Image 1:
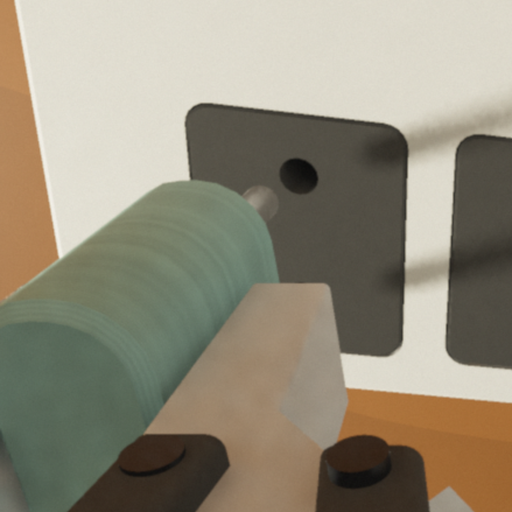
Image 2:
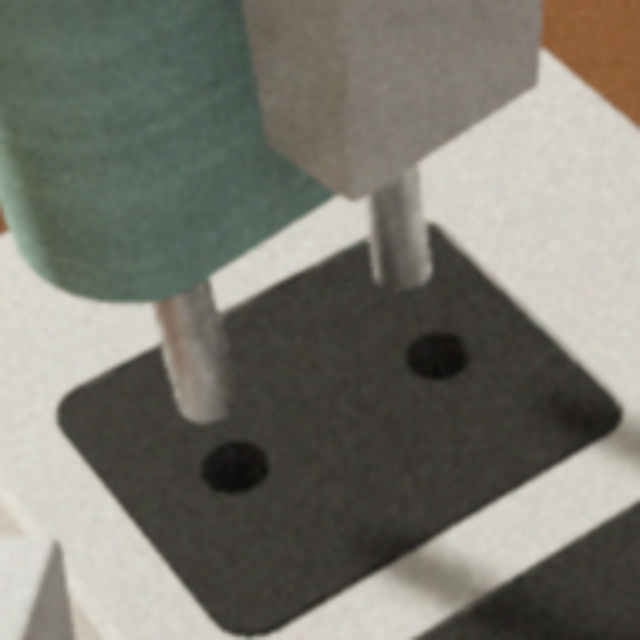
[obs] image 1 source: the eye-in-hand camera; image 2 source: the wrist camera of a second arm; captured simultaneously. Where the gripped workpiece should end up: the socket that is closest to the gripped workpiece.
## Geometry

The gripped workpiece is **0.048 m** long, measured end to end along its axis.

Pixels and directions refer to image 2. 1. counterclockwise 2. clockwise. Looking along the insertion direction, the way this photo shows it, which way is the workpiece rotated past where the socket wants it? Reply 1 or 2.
1
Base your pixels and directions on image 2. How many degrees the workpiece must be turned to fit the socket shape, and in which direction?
7° clockwise
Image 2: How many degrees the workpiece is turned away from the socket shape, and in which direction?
7° counterclockwise
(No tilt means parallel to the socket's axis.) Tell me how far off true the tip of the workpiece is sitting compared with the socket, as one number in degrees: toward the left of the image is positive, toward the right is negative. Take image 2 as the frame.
-2°
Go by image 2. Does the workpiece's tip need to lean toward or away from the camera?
It needs to lean away from the camera.
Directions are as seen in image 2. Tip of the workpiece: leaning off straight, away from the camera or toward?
Toward
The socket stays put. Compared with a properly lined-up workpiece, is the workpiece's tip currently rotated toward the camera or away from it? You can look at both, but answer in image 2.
The tip is rotated 3° toward the camera.
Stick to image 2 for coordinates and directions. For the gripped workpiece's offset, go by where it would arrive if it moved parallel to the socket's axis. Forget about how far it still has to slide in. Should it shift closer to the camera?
Yes
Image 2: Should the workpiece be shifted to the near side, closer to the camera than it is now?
Yes
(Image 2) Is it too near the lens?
No
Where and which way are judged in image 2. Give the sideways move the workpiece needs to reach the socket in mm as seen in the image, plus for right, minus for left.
+1.5 mm
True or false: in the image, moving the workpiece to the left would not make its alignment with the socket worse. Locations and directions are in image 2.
False
